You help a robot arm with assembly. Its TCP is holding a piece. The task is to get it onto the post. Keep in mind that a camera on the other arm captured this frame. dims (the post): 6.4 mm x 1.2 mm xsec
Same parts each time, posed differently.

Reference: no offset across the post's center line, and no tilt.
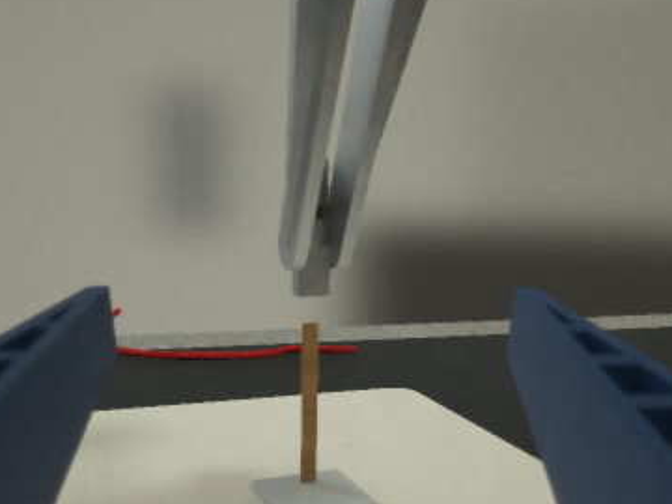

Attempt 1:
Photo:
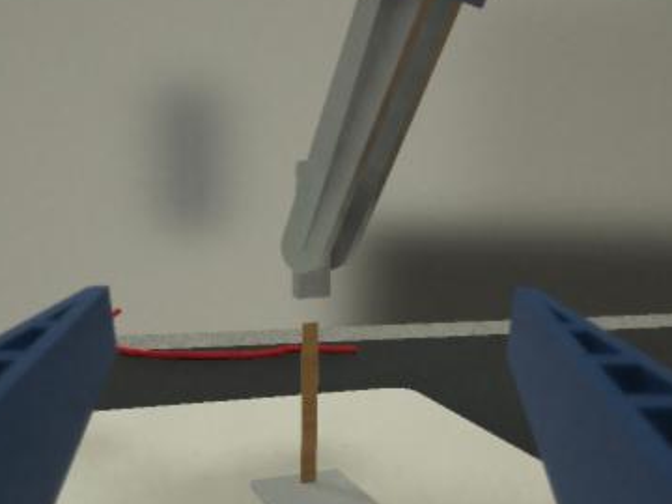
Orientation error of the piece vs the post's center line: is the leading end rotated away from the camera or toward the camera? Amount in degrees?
0°
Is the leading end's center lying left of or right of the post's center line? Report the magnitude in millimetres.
Right, 0.1 mm
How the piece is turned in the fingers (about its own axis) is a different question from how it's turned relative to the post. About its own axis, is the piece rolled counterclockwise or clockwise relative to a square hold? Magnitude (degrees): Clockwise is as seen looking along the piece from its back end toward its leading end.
Clockwise, 32°

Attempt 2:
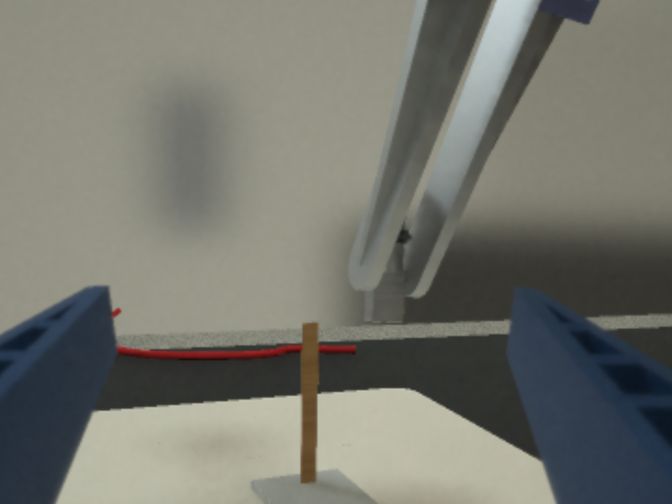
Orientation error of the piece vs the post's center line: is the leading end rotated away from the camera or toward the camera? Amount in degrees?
0°
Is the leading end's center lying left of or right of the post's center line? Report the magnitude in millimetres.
Right, 25.9 mm
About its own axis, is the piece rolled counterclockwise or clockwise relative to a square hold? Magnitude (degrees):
0°

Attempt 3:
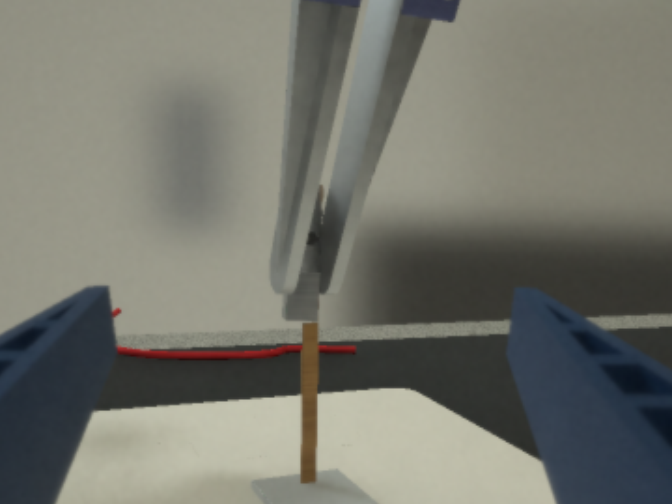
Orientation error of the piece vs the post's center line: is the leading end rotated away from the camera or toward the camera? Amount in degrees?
Toward, 1°
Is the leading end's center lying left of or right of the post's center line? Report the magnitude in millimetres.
Left, 3.9 mm
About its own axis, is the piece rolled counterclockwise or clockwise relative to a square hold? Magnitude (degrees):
Clockwise, 8°

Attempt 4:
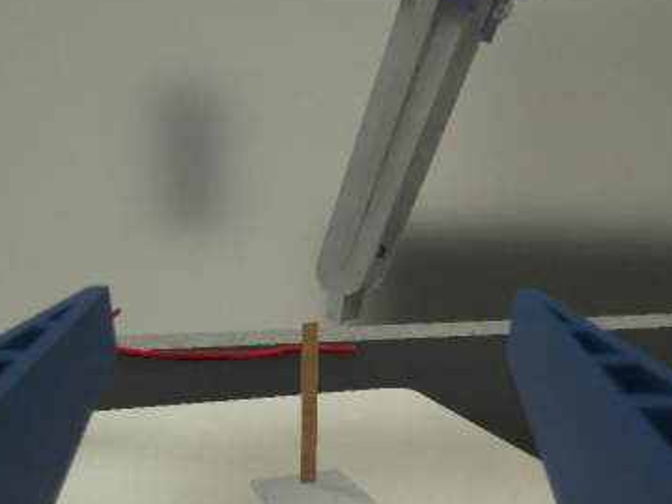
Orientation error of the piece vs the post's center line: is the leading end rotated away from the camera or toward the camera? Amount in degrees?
Away, 13°
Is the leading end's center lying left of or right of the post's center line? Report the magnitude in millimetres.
Right, 11.7 mm
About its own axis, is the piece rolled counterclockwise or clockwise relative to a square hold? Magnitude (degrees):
Clockwise, 21°
